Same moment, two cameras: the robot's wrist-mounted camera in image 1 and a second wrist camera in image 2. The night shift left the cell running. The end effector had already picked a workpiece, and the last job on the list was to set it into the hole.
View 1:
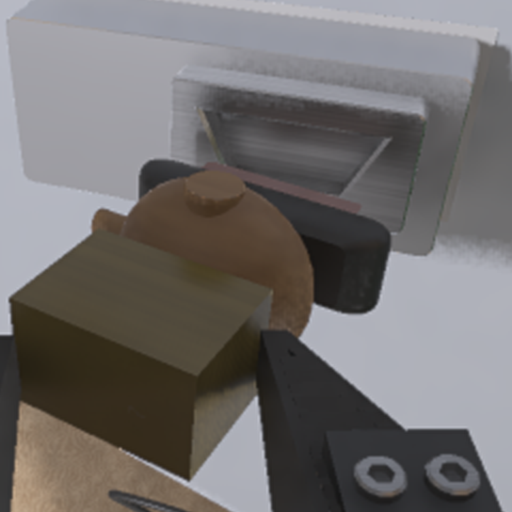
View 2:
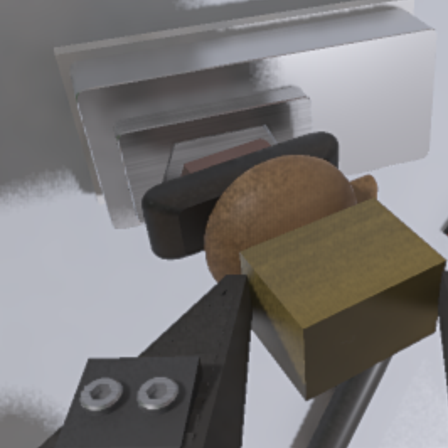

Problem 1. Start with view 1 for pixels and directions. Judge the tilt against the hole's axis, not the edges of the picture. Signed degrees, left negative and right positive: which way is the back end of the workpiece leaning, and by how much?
-12.1°
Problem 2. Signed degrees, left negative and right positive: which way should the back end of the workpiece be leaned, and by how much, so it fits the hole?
+12.1°
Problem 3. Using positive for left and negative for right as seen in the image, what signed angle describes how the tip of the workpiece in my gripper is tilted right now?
-12.1°
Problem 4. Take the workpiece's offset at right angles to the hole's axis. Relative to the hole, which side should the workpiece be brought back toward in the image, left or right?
Left
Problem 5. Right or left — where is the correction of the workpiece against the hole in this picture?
Left
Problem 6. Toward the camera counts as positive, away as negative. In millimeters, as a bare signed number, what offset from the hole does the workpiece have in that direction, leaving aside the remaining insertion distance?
-3.7
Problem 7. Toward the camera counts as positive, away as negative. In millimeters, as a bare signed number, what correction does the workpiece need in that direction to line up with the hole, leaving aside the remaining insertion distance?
3.7
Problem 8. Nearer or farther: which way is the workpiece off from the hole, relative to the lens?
Farther
